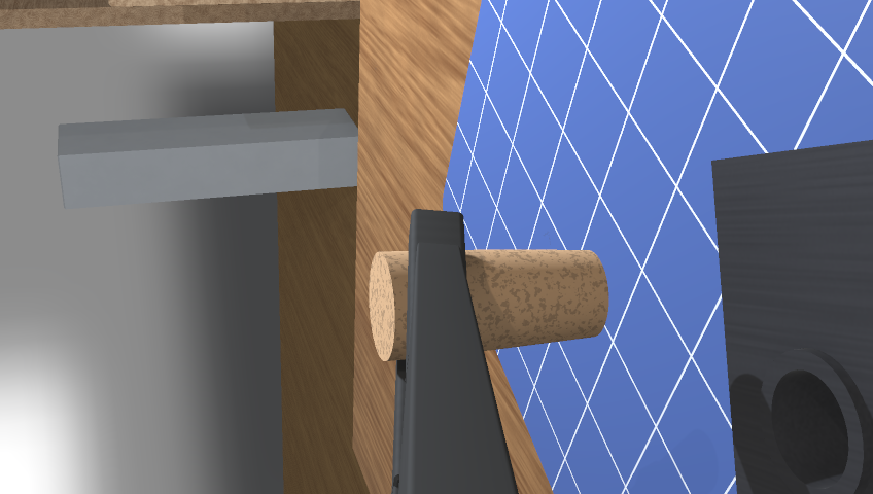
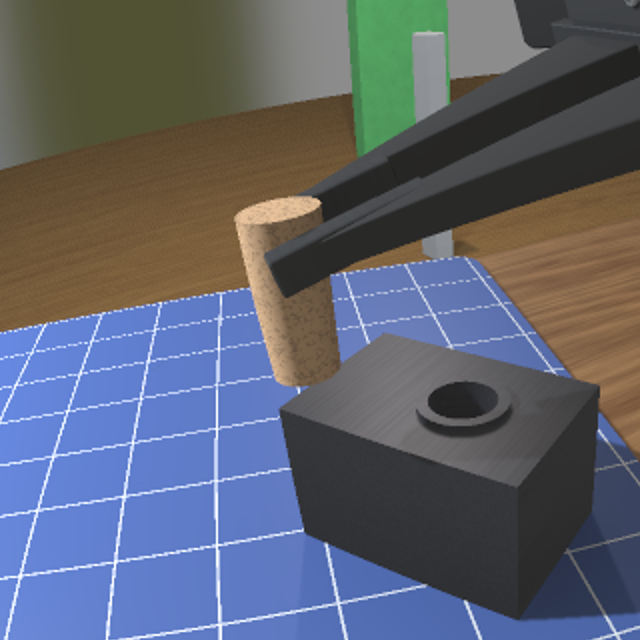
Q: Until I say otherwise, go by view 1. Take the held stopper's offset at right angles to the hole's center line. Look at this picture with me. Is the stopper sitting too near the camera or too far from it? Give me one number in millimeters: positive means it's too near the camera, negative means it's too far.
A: -27.2 mm
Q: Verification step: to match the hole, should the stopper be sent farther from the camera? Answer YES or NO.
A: NO
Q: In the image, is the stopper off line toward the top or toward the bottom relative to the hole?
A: Toward the top
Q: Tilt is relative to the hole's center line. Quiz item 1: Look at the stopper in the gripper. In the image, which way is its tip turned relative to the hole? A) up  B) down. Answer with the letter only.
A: B
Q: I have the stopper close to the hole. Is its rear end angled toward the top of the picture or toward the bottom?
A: Top
